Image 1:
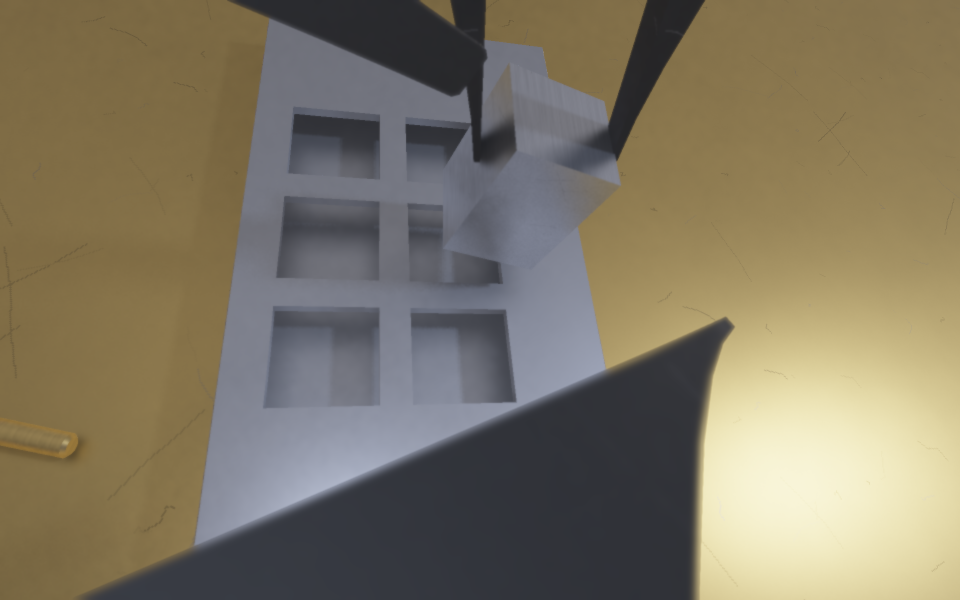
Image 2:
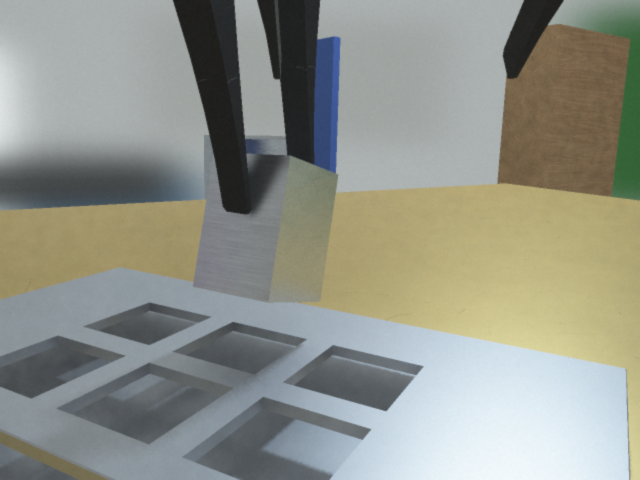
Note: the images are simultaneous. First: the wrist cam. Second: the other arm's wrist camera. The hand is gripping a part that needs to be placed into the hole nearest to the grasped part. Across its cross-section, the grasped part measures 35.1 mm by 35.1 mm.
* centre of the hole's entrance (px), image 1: (454, 242)
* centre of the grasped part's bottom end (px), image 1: (486, 219)
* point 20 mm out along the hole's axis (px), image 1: (463, 212)
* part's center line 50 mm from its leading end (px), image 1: (562, 126)
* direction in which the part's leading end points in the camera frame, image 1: [-0.44, 0.44, 0.79]
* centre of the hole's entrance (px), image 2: (242, 345)
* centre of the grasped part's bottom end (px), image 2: (258, 294)
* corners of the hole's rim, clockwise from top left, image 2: (172, 351), (232, 321), (307, 339), (254, 374)
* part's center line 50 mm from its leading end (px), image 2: (277, 166)
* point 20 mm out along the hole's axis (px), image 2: (242, 294)
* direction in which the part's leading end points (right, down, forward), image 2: [-0.14, 0.99, -0.05]
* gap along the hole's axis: 17.5 mm
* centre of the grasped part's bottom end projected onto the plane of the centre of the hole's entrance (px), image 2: (258, 337)
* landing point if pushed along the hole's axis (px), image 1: (477, 245)

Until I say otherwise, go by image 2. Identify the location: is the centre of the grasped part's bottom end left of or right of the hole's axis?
right

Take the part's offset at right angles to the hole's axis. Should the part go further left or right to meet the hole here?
left

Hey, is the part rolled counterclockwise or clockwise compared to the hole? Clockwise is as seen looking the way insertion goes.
clockwise

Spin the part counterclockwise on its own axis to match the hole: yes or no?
yes

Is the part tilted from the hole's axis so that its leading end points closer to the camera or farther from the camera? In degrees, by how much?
closer, 12°

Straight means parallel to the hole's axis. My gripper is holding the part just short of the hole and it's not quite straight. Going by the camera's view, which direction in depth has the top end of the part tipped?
Away from the camera

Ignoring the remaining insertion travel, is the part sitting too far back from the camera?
Yes.

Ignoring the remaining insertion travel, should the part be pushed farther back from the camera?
No.

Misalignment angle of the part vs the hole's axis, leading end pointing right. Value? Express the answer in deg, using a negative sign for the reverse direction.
-8

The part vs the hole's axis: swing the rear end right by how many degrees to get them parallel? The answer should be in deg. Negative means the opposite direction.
-8

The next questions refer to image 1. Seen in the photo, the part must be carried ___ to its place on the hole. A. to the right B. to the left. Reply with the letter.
B
